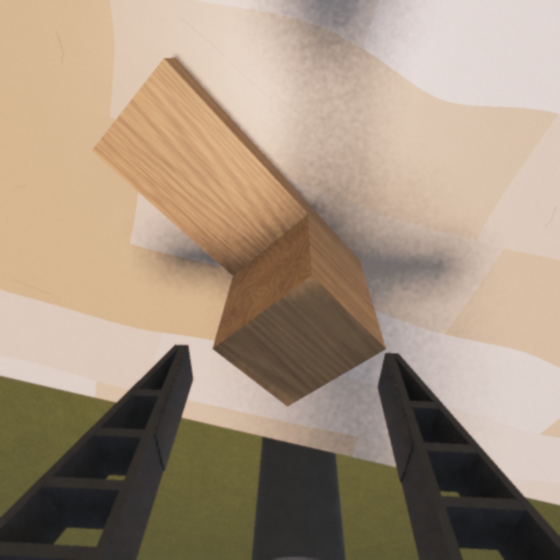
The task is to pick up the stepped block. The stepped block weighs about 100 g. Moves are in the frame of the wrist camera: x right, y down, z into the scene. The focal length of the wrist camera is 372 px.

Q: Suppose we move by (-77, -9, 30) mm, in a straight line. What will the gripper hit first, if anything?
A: The stepped block

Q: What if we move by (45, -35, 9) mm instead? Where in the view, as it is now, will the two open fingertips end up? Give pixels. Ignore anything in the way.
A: (321, 260) and (499, 266)

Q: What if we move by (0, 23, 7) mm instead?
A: (195, 423) and (375, 431)

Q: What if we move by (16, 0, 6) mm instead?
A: (241, 358) and (422, 366)
